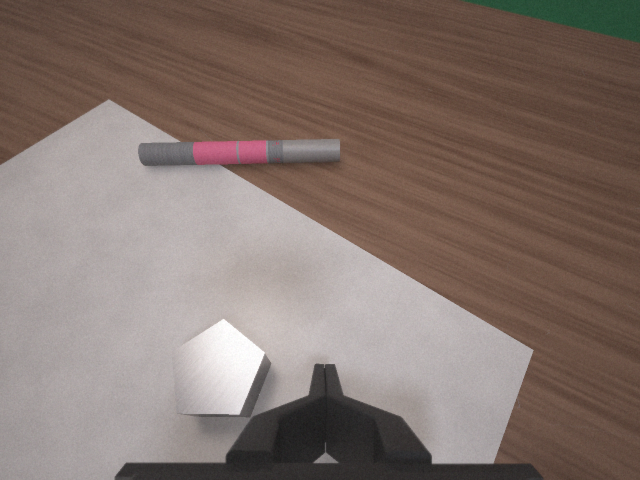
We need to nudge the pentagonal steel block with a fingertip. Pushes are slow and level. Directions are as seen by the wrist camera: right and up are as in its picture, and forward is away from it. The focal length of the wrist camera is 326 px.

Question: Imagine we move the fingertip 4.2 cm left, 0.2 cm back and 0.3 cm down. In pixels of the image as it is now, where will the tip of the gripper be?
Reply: [231, 398]

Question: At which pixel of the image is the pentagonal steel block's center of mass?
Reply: [222, 372]

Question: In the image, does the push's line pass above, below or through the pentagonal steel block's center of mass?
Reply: Below it

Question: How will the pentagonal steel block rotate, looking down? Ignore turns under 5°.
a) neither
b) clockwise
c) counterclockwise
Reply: b

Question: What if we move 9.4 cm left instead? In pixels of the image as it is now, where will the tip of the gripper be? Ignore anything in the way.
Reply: [120, 388]

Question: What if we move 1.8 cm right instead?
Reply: [363, 388]
